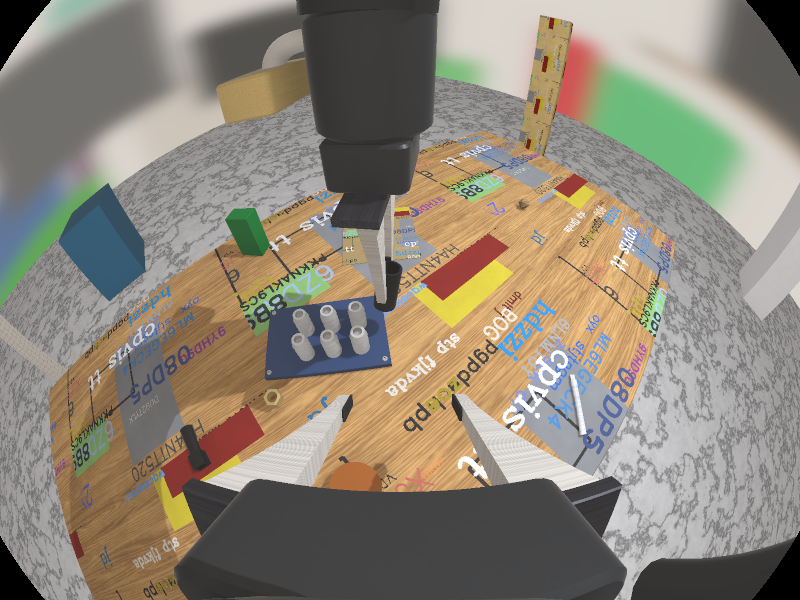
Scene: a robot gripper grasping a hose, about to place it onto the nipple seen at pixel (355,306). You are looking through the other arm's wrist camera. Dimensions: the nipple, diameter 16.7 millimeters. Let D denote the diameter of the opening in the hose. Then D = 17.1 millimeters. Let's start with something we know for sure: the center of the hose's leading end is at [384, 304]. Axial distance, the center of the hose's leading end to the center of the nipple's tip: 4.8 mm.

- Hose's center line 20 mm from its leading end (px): [387, 287]
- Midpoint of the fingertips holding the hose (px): [385, 286]
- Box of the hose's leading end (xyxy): [373, 296, 395, 312]
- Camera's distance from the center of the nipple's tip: 27.3 cm
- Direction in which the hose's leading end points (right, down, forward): [-0.14, 0.71, 0.69]
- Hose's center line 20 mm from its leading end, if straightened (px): [383, 290]
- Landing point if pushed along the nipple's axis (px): [384, 307]

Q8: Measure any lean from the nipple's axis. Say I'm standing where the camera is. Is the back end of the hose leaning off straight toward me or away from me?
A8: Away

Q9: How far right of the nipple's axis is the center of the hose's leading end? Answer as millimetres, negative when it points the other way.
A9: 28

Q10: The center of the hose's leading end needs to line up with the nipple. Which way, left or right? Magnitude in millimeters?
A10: 28 mm left

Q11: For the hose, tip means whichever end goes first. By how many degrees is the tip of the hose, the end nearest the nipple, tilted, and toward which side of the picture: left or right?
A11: 10° to the left

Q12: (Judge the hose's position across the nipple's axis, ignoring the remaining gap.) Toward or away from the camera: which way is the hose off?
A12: Toward the camera

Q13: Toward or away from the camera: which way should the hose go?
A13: Away from the camera
